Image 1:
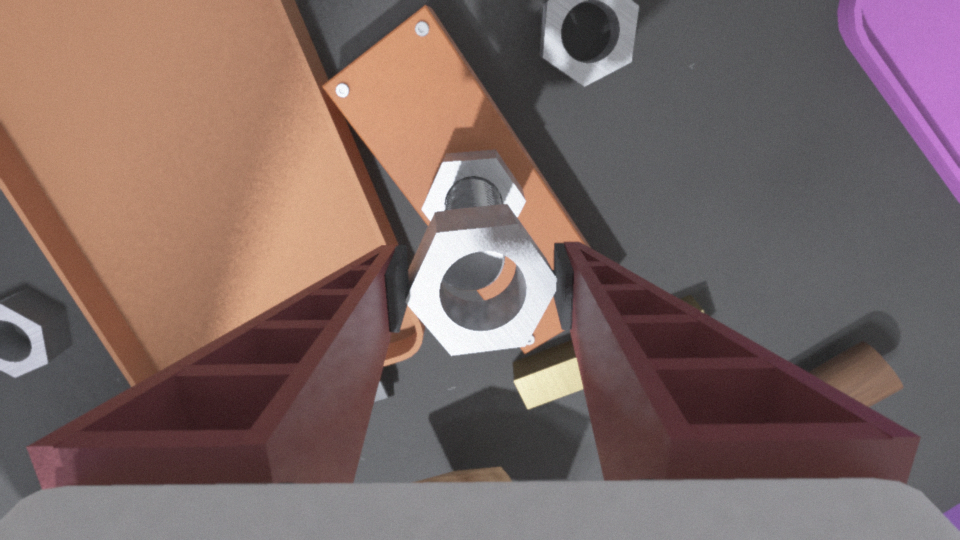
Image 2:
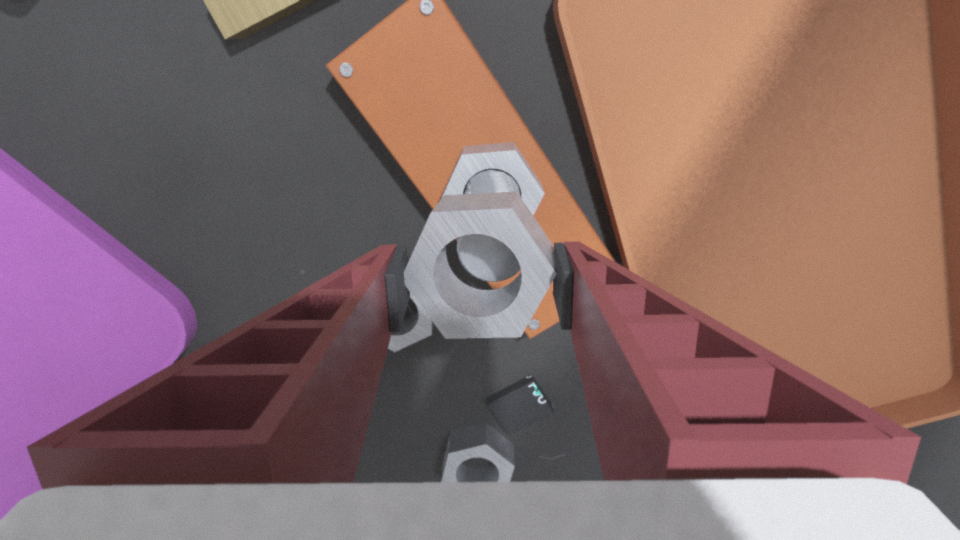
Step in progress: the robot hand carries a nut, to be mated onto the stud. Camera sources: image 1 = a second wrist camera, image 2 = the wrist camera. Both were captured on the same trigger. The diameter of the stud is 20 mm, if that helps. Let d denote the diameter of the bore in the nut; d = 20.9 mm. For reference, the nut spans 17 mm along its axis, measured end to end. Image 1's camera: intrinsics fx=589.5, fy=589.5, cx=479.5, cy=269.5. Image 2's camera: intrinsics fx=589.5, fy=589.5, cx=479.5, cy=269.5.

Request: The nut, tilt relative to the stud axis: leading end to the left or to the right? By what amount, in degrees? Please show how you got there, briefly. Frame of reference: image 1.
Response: Leading end at (476, 265)
10 mm back along its center line: (480, 280)
If it were straight, that would be at (475, 279)
The difference has a component of 4.4 px to the right
At about 4.04 px/mm, that's 4.4 / 4.04 = 1.1 mm
Its rear end leans asin(1.1 / 10) = 6° that way, so its leading end points to the left
Final answer: 6 degrees left

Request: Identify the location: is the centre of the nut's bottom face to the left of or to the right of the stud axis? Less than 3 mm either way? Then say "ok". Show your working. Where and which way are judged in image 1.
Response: Leading end at (476, 265), stud at (468, 259)
Gap along the axis ≈ 3.7 mm
Pushed straight on, it lands at (476, 260)
Its miss has a component of 8.0 px to the right
Scale that way ≈ 3.71 px/mm
Offset = 8.0 / 3.71 = 2.2 mm
Final answer: ok

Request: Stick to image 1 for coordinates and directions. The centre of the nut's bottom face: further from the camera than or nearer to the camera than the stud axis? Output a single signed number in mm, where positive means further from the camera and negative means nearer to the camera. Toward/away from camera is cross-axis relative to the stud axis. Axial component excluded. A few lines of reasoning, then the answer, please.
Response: Image 1: leading end at (476, 265), stud at (468, 259)
Image 2: leading end at (485, 253), stud at (493, 249)
Let g be the gap along the axis, d the offset away from image 1's camera, and s the offset to the right in image 1
s ≈ 2.1 mm
In image 1 it looks 1.5 mm out along the axis: 0.35 g + 0.94 d - 0.02 s = 1.5
In image 2 it looks 0.9 mm out along the axis: 0.34 g - 0.94 d - 0.09 s = 0.9
Solving: g = 3.8 mm, d = 0.2 mm
Final answer: +0.2

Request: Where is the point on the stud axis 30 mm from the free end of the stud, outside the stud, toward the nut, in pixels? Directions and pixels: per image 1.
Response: (464, 306)

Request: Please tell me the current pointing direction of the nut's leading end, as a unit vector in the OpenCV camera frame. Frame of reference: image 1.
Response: [-0.10, -0.38, 0.92]

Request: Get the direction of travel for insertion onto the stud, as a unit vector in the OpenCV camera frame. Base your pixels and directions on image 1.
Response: [0.01, -0.37, 0.93]

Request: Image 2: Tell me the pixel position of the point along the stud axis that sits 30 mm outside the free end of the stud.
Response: (494, 295)

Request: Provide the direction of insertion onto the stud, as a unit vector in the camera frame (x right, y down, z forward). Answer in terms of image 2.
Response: [0.01, -0.37, 0.93]

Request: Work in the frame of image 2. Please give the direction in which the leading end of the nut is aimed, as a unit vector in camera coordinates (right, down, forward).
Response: [0.12, -0.35, 0.93]

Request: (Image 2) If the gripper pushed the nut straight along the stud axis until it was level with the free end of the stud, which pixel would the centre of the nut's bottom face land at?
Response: (485, 248)

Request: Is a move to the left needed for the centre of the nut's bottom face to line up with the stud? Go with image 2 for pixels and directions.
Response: No

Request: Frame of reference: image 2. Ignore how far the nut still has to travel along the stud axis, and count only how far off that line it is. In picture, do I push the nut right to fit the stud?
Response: Yes
